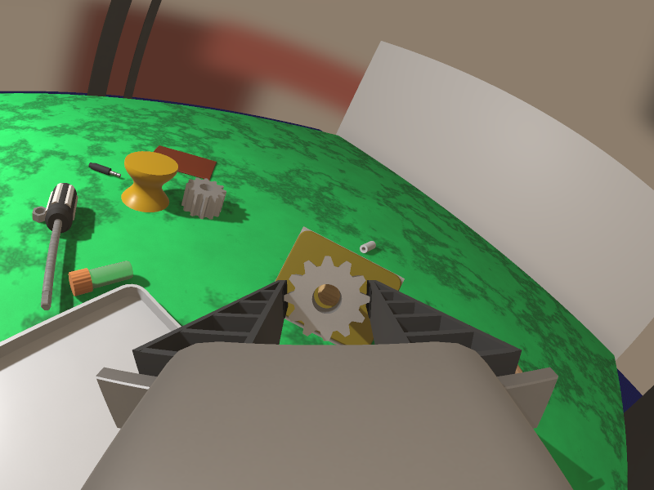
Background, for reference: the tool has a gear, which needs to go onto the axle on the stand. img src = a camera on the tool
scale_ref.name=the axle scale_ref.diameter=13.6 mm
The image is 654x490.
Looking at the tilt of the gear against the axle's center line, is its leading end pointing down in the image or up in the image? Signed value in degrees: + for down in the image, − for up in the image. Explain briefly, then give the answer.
Leading end at [326, 295]
20 mm back along its center line: [326, 298]
If it were straight, that would be at [327, 298]
The difference has a component of 0.6 px up in the image
At about 2.03 px/mm, that's 0.6 / 2.03 = 0.3 mm
Its rear end leans asin(0.3 / 20) = 1° that way, so its leading end points down in the image
So: 1
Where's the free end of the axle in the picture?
[329, 294]
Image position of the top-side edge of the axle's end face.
[329, 286]
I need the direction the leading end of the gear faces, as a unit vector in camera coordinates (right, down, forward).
[0.00, 0.08, 1.00]
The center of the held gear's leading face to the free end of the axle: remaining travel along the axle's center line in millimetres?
Hard to tell when looking along the axis: about 4 to 24 mm. A look from the side would help.
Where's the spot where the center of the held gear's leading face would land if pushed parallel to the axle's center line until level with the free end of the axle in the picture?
[326, 294]
